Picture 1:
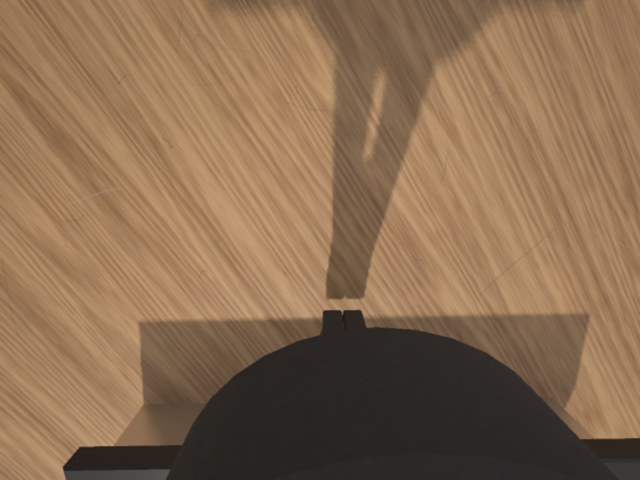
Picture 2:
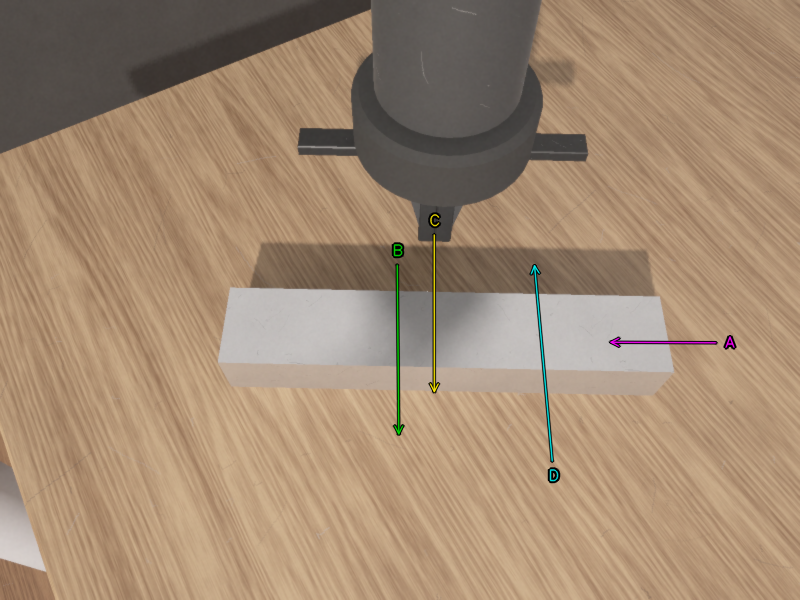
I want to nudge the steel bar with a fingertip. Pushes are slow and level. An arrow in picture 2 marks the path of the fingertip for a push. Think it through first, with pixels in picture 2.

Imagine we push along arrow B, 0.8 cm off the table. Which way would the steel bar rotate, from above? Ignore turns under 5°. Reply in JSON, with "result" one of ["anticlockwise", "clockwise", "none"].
Center of mass: (443, 342)
Path: (397, 264) to (398, 433)
Looking along the push, its line passes 2.2 cm right of the center of mass.
Pushing on the right turns it counterclockwise.
Answer: {"result": "anticlockwise"}
